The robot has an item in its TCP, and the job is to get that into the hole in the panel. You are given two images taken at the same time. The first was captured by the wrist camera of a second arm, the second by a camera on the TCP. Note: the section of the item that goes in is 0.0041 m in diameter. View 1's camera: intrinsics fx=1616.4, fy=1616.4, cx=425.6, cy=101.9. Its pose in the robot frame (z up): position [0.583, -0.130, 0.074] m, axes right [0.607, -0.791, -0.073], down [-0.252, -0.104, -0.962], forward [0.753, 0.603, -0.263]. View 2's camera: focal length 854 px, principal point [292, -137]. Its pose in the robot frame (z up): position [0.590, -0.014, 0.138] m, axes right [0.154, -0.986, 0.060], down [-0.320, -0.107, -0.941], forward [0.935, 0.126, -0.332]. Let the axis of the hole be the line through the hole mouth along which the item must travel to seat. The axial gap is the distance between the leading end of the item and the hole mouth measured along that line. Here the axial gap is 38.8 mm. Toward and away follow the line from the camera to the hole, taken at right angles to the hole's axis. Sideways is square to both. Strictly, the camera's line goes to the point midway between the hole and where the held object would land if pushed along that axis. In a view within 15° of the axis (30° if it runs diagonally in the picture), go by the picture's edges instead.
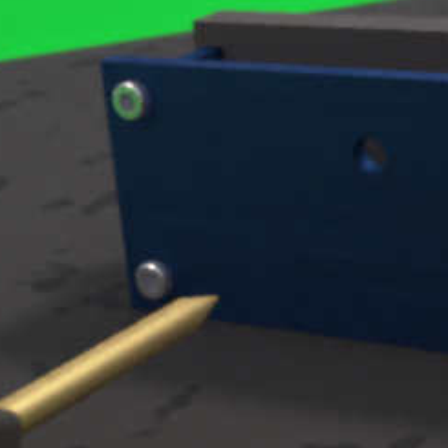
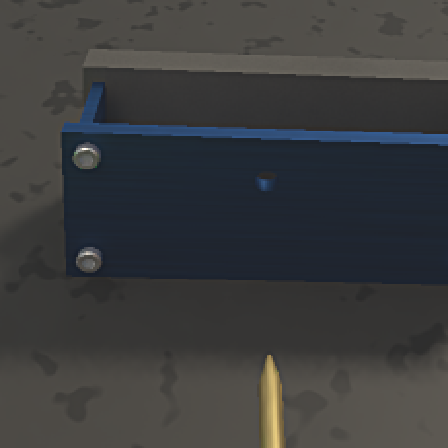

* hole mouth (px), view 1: [369, 155]
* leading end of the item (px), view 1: [215, 298]
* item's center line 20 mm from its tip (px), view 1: [112, 359]
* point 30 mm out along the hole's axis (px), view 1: [248, 229]
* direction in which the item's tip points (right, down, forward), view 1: [0.43, -0.22, 0.88]
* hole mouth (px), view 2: [266, 181]
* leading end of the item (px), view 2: [268, 355]
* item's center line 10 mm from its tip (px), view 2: [270, 405]
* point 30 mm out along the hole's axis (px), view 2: [266, 292]
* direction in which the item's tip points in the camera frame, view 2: [-0.06, -0.28, 0.96]
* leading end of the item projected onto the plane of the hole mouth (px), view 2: [268, 201]
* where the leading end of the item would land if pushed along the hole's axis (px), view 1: [376, 192]
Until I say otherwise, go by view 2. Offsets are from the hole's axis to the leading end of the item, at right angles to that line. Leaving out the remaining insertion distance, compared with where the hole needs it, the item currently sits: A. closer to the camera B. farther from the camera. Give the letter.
B
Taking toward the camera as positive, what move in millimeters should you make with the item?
5 mm
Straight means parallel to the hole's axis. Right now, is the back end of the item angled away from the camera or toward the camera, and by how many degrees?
Toward the camera, 3 degrees
